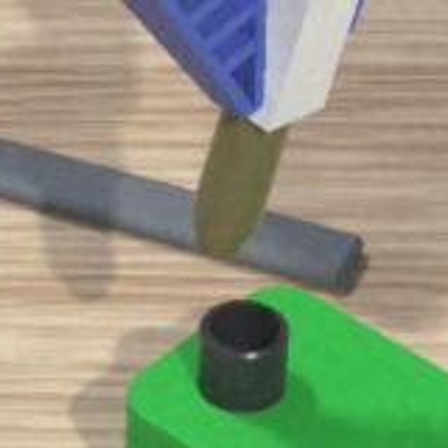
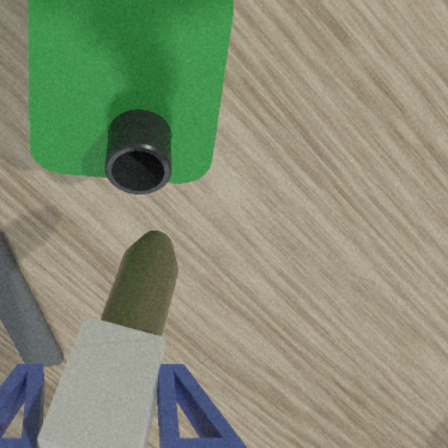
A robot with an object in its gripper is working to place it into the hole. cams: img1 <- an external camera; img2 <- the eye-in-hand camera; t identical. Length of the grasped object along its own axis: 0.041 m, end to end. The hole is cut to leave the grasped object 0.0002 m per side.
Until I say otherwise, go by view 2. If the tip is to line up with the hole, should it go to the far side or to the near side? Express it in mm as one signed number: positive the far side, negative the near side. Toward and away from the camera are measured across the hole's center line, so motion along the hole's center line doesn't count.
-2.7

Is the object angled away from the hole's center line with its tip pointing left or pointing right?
right

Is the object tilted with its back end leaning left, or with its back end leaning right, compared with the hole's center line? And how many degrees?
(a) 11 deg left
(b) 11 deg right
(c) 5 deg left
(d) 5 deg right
a

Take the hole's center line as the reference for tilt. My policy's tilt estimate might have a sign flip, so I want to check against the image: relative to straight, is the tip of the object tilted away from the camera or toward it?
The tip is tilted away from the camera.
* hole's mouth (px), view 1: (244, 326)
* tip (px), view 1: (214, 248)
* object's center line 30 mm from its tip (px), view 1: (278, 45)
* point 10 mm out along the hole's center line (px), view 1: (248, 264)
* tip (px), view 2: (157, 243)
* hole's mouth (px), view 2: (137, 171)
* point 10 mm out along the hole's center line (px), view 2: (135, 214)
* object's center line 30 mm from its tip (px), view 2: (107, 403)
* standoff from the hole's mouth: 13.3 mm
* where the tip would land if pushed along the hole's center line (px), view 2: (158, 183)
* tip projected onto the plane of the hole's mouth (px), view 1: (210, 331)
